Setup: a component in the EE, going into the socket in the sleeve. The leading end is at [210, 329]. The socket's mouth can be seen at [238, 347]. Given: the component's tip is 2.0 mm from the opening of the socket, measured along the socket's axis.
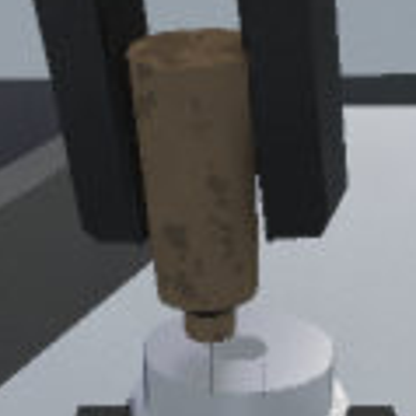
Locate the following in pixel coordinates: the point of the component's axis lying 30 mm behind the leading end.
[192, 54]

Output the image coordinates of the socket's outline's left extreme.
[211, 346]

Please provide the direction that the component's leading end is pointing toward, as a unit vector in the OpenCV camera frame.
[0.06, 0.86, 0.50]

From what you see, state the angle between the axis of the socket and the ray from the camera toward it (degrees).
64°

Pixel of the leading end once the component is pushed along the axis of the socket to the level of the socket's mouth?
[210, 347]

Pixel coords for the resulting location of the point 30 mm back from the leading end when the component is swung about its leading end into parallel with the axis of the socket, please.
[211, 38]

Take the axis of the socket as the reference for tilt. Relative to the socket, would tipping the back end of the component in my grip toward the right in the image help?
Yes

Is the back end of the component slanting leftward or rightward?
It slants leftward.

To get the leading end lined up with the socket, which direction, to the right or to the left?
right

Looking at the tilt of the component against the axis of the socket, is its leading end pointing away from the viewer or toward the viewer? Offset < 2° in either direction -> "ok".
away

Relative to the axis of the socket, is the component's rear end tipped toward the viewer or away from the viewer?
toward
